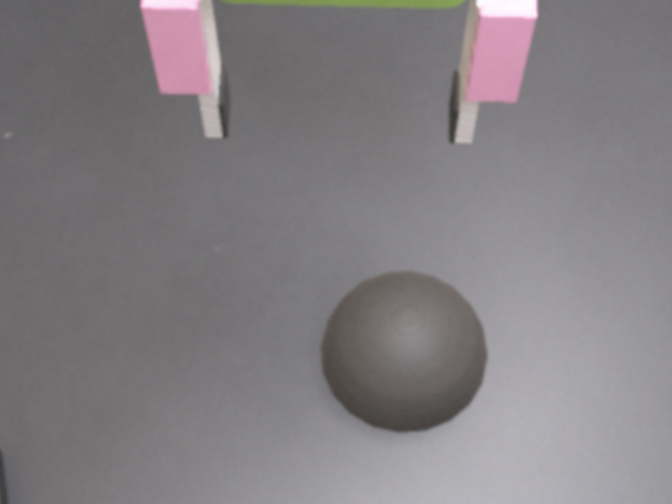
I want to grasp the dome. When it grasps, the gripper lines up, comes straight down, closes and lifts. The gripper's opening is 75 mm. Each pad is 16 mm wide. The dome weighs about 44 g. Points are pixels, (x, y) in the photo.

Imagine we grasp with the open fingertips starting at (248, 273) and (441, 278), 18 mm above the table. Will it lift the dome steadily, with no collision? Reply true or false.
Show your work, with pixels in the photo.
Way in: a finger hits the dome at (443, 288).
Answer: false
